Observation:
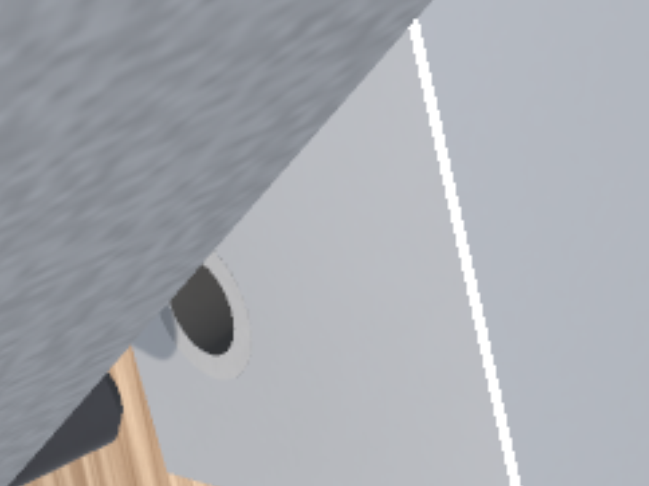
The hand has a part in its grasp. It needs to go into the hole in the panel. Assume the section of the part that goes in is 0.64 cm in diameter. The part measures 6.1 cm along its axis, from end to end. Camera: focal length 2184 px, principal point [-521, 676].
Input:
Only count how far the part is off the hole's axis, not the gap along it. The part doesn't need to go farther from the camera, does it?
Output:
No, it doesn't.
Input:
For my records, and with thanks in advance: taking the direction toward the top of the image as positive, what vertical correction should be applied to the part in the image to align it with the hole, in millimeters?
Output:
+2.2 mm
